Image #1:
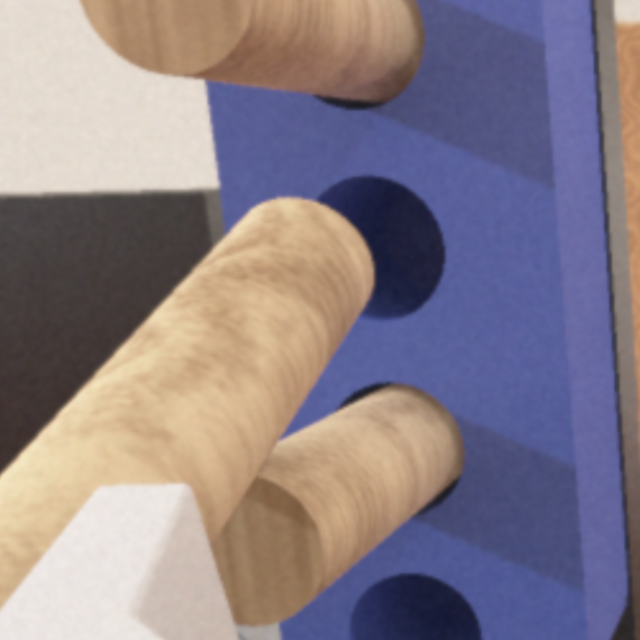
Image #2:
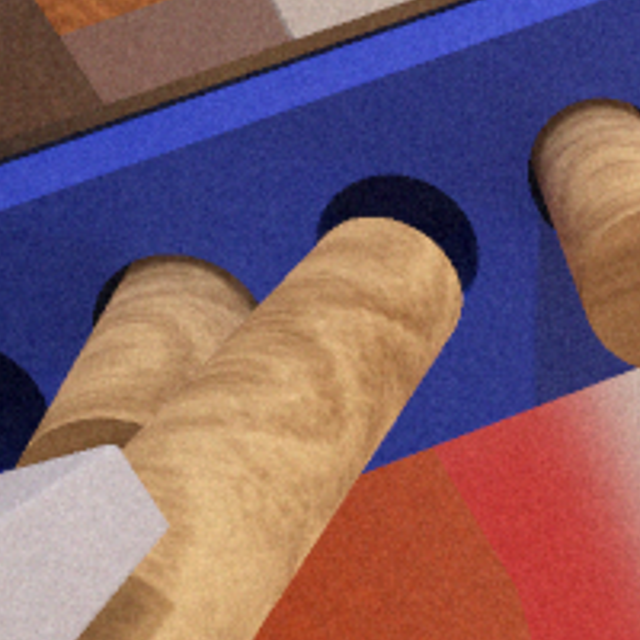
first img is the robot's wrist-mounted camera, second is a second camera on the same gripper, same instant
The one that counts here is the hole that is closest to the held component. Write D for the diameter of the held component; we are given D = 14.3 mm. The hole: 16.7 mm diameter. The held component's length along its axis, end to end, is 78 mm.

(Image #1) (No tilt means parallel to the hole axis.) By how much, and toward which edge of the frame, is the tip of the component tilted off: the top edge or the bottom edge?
18° toward the top edge

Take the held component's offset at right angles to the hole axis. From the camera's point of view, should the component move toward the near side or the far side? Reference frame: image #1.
Toward the near side.

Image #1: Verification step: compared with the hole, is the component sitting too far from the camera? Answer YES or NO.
YES
